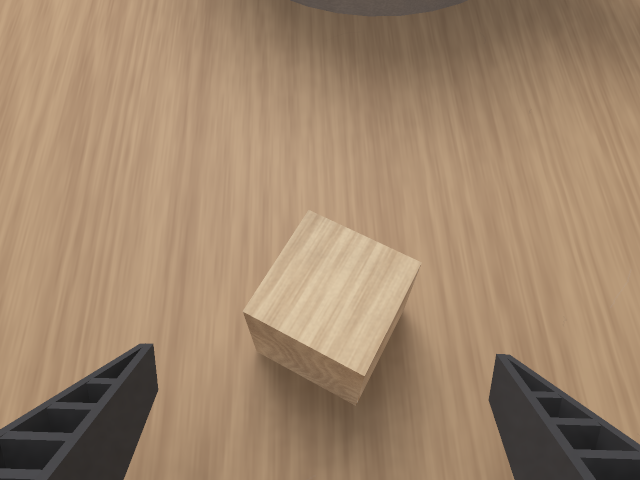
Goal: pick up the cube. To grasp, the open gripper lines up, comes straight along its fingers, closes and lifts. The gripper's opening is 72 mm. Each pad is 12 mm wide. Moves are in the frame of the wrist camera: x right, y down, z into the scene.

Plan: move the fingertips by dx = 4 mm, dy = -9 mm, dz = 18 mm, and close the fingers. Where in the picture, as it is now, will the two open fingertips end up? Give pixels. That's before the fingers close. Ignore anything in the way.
(193, 313) and (483, 321)

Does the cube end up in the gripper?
Yes.

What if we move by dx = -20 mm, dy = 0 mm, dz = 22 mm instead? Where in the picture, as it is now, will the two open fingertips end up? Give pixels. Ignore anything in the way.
(105, 346) and (387, 355)
